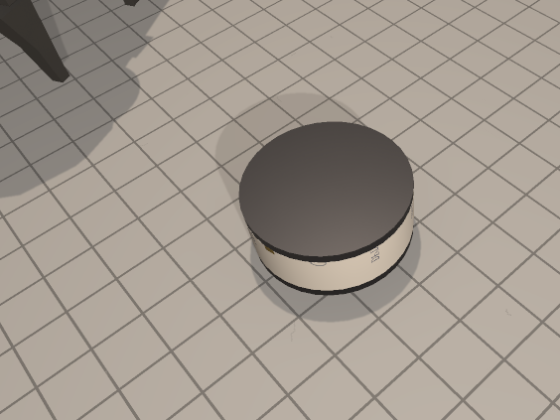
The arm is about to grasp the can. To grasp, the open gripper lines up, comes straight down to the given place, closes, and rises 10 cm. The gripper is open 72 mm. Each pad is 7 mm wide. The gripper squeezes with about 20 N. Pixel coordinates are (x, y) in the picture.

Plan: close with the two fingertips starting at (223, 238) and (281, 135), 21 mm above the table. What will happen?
It slips out as the fingers close.
